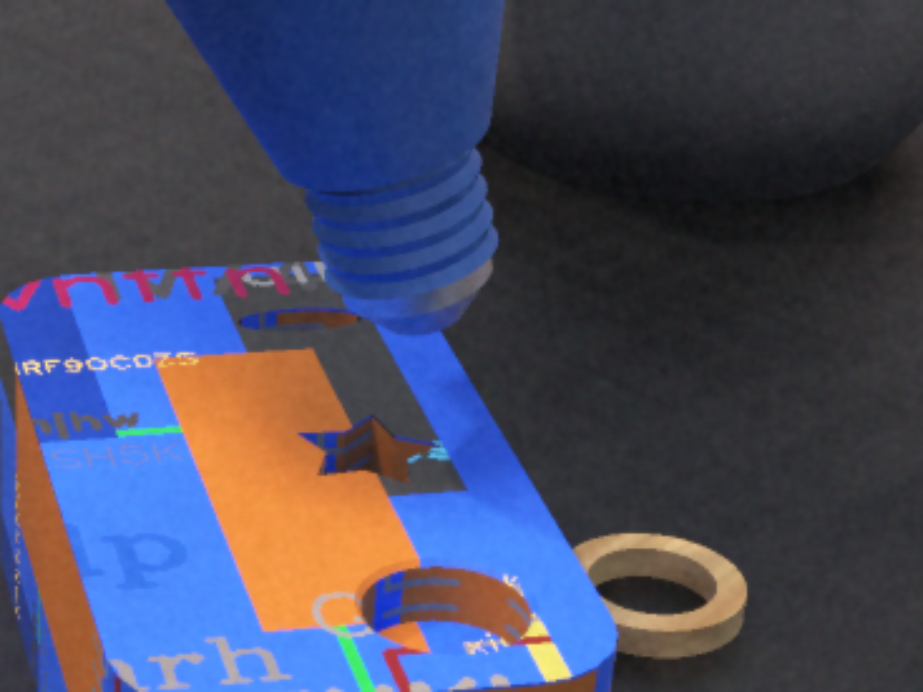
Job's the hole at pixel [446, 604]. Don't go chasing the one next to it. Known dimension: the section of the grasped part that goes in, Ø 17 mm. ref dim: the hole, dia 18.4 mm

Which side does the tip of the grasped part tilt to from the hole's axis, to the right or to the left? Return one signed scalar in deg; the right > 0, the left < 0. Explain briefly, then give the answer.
Tip at (425,317)
30 mm back along its center line: (366,70)
If it were straight, that would be at (445,62)
The difference has a component of 78.3 px to the left
At about 9.41 px/mm, that's 78.3 / 9.41 = 8.3 mm
Its tail end leans asin(8.3 / 30) = 16° that way, so its tip points to the right
So: 16
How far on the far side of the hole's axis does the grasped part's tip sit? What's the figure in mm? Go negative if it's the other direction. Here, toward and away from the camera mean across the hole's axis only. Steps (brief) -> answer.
Tip at (425,317), hole at (446,604)
Gap along the axis ≈ 19.9 mm
Pushed straight in, it lands at (413,472)
Its miss has a component of 128.8 px further from the camera
Scale that way ≈ 4.5 px/mm
Offset = 128.8 / 4.5 = 28.6 mm
So: 28.6
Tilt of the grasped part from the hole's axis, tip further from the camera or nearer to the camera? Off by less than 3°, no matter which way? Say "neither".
neither
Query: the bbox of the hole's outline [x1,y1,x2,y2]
[361, 561, 532, 651]
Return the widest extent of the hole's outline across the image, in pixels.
171
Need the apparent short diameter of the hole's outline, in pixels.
89
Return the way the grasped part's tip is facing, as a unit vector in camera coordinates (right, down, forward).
[0.24, 0.82, 0.51]
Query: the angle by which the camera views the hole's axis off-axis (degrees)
59
